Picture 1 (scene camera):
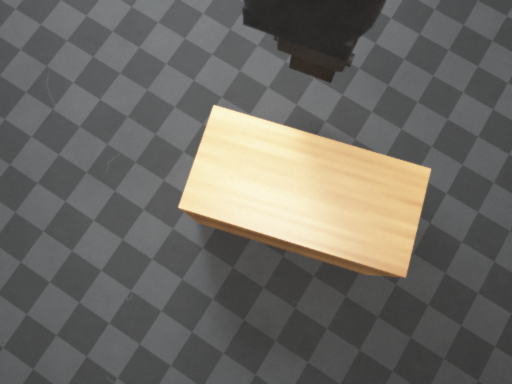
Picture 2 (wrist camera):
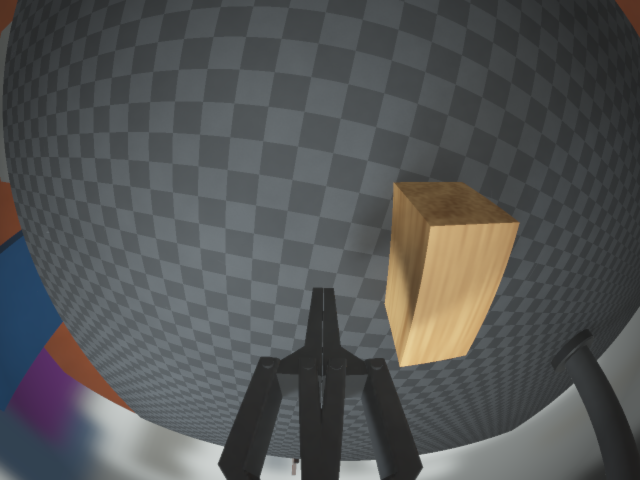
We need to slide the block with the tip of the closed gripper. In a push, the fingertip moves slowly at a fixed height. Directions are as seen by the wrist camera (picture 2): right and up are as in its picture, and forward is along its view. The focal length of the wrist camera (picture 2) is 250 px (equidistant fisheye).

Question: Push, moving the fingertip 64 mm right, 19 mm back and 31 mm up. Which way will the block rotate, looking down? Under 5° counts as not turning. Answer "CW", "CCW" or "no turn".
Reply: CW

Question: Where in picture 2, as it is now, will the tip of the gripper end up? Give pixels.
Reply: (452, 244)

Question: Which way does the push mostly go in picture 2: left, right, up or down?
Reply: right

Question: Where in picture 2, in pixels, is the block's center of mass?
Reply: (437, 275)

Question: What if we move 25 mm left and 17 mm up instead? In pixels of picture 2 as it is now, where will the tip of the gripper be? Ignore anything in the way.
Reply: (275, 270)

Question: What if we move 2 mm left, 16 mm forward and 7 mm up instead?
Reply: (319, 283)

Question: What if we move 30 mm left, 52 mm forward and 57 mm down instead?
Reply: (284, 354)

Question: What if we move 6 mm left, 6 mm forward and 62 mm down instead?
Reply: (312, 391)

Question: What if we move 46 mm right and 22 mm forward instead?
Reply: (394, 292)

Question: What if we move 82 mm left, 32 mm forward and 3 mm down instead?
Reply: (206, 291)

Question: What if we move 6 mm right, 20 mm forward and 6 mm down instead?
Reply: (331, 302)
